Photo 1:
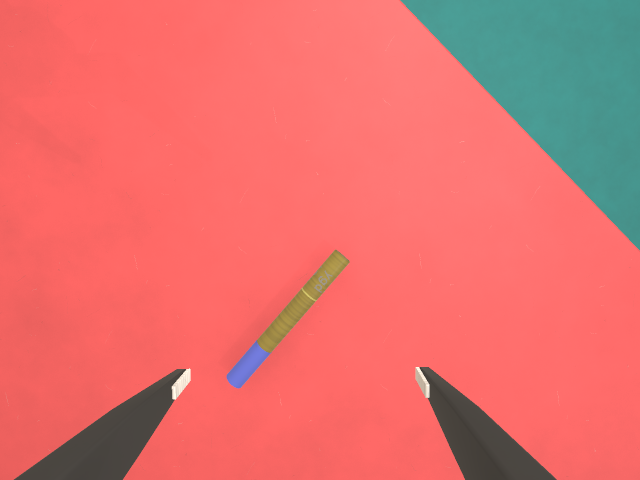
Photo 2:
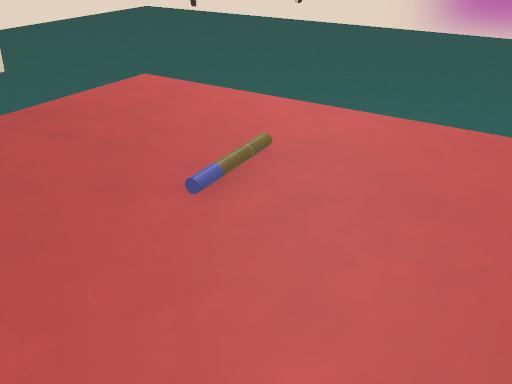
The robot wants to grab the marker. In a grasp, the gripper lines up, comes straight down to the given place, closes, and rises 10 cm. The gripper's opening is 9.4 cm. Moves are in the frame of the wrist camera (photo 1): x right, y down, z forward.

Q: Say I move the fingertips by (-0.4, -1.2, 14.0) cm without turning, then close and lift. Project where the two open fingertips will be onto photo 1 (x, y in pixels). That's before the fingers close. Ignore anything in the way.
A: (247, 294) and (364, 293)

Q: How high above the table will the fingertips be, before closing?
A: 1.5 cm

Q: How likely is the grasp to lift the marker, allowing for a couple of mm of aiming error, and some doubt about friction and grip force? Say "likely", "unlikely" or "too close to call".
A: unlikely
